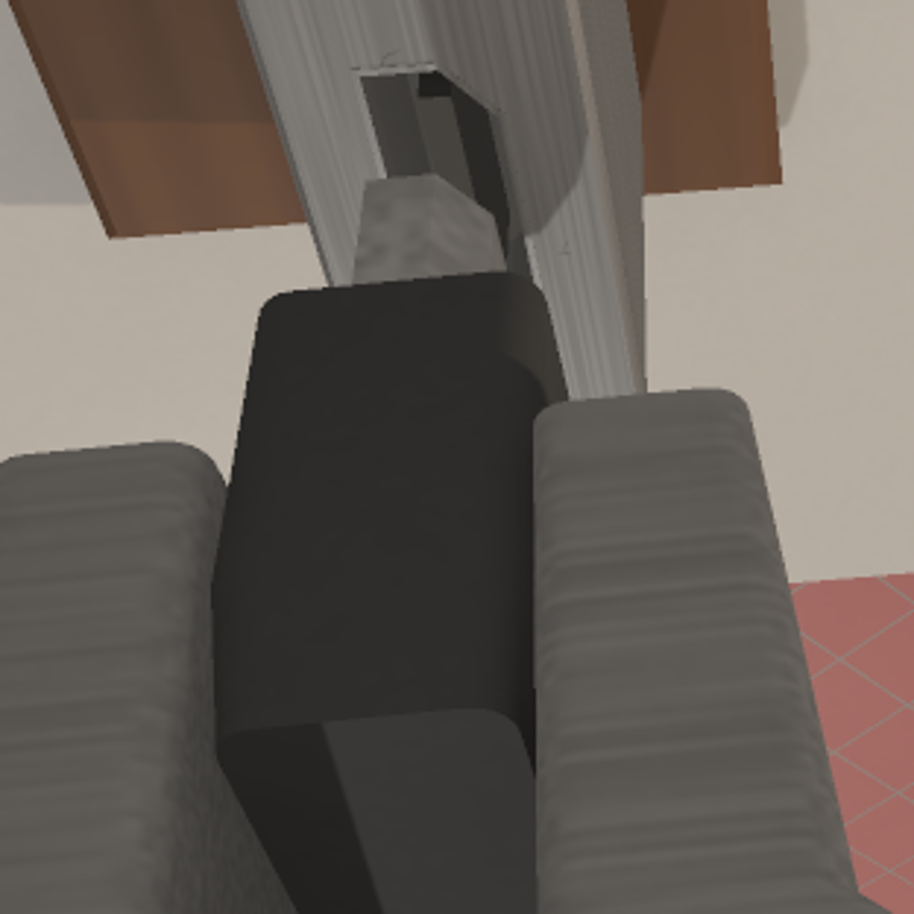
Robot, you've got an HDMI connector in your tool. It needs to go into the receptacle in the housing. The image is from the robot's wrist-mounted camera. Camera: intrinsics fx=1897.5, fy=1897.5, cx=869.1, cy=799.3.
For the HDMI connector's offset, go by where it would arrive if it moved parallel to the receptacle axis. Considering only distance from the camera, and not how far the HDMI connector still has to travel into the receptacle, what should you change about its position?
Move it closer to the camera

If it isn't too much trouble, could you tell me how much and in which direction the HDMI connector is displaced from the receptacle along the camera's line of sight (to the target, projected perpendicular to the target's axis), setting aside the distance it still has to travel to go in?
1 mm away from the camera

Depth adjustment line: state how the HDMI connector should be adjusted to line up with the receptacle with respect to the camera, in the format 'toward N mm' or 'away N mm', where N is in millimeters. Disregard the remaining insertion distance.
toward 1 mm
